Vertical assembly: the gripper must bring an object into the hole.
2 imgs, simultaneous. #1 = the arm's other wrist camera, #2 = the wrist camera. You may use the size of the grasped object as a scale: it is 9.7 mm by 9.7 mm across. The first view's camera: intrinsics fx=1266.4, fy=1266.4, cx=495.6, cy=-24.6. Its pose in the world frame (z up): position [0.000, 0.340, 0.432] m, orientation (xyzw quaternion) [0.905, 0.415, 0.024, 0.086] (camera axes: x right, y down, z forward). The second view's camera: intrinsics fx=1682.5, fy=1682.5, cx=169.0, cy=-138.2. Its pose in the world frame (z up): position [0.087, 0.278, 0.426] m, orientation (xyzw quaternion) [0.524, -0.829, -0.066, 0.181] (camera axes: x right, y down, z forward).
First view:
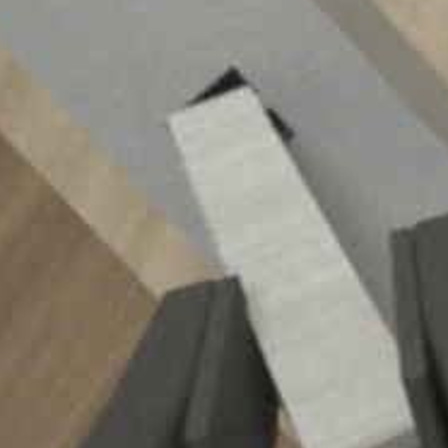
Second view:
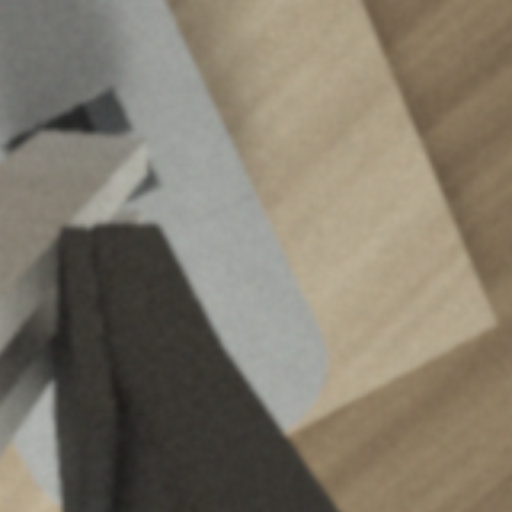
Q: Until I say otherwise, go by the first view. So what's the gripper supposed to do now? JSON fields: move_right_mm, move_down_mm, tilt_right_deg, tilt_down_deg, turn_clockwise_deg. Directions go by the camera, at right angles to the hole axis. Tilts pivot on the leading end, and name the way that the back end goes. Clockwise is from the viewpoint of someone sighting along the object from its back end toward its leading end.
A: {"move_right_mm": 0.6, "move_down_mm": 0.6, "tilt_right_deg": -25, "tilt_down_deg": -11, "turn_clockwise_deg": -27}
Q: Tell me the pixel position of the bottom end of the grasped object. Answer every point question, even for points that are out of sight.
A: (218, 134)
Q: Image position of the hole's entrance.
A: (230, 131)
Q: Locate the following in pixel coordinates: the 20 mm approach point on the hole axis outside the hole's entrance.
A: (184, 189)
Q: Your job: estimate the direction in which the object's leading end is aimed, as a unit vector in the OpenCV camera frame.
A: [-0.40, -0.34, 0.85]
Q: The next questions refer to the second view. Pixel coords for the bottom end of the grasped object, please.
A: (93, 187)
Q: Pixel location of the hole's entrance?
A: (82, 164)
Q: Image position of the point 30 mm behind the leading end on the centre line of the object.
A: (18, 265)
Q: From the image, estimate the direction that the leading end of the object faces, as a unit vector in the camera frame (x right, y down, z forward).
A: [0.14, 0.00, 0.99]
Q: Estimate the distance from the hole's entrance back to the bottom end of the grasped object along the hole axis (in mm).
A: 3.0 mm
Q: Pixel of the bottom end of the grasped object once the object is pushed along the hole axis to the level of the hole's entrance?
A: (87, 171)
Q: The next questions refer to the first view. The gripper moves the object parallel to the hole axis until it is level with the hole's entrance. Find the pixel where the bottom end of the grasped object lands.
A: (225, 126)
